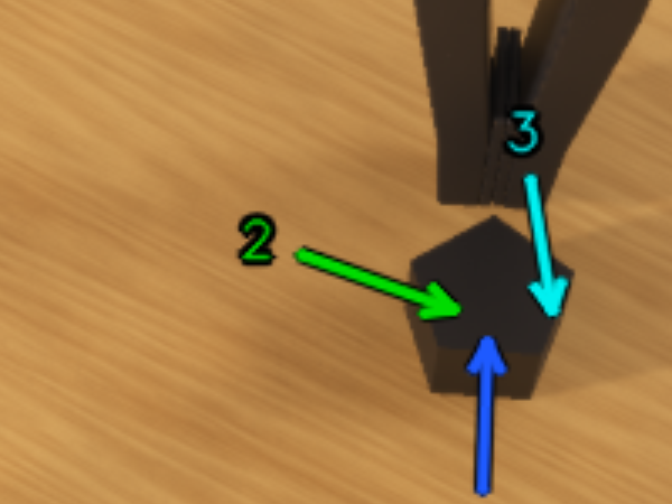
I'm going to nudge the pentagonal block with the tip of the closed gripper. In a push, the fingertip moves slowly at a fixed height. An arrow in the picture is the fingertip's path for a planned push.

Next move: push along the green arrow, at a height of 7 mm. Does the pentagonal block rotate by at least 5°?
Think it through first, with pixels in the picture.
The push goes from (301, 254) to (453, 309).
In the picture, it goes mostly right.
The center of mass is at (487, 312). Projected to the push's height, it's at (485, 320).
The push's line passes through the center of mass.
Pushing right, through the center of mass, slides it with almost no turn.
Answer: No
